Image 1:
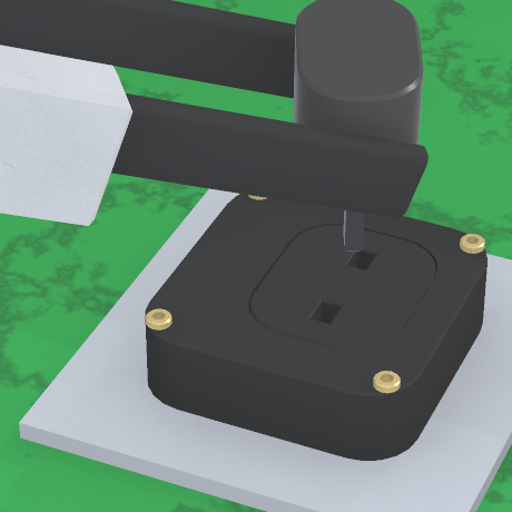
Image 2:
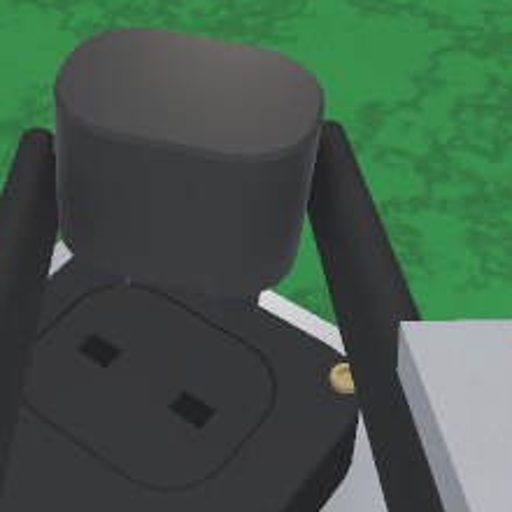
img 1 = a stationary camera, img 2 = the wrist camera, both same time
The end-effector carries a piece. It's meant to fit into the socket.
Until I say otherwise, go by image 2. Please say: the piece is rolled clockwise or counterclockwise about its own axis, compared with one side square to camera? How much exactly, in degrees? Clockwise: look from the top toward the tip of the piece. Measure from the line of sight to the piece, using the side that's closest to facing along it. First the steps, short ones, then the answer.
Across its tip, its midline runs from (94, 274) to (257, 309)
Square to the camera, that would run from (91, 285) to (258, 298)
So it's rolled about 10° clockwise
Final answer: clockwise, 10°
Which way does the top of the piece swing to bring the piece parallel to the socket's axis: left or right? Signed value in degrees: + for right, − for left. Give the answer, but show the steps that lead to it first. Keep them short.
Tip at (174, 291)
30 mm back along its center line: (184, 161)
If it were straight, that would be at (170, 160)
The difference has a component of 13.8 px right
At about 6.65 px/mm, that's 13.8 / 6.65 = 2.1 mm
Its top leans asin(2.1 / 30) = 4° that way, so its tip points left
Final answer: -4
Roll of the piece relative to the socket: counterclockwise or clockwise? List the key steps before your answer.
Across its tip, its midline runs from (94, 274) to (257, 309)
Matched to the socket, that would run from (110, 251) to (243, 334)
So it's rolled about 24° counterclockwise
Final answer: counterclockwise
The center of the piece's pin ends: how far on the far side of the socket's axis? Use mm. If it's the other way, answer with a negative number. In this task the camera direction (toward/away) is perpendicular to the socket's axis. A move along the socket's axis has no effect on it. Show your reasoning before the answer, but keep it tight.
Image 2: tip at (174, 291), socket at (144, 378)
Image 1: tip at (350, 210), socket at (344, 284)
Let g be the gap along the axis, d the offset away from image 2's camera, and s the offset to the right in image 2
s ≈ 6.1 mm
In image 2 it looks 13.9 mm out along the axis: 0.6 g + 0.8 d - 0.02 s = 13.9
In image 1 it looks 1.0 mm across the axis (right is positive): 0.94 d + 0.34 s = 1.0
Solving: g = 24.9 mm, d = -1.1 mm
Final answer: -1.1
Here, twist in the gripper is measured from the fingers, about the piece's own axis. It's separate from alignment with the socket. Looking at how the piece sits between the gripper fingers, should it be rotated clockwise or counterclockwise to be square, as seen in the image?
Counterclockwise
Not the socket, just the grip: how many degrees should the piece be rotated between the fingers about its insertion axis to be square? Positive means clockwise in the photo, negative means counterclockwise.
-14°
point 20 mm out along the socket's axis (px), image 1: (346, 212)
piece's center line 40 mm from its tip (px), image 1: (357, 60)
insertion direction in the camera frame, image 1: [-0.01, 0.80, 0.60]
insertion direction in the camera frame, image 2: [0.04, 0.74, 0.67]
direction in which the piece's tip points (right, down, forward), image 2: [-0.03, 0.73, 0.68]
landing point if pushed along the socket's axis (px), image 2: (177, 381)
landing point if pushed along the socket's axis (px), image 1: (348, 300)
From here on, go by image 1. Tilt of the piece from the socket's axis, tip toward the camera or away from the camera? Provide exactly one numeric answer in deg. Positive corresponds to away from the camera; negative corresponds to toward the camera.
4
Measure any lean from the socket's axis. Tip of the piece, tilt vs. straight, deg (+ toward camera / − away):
-4°
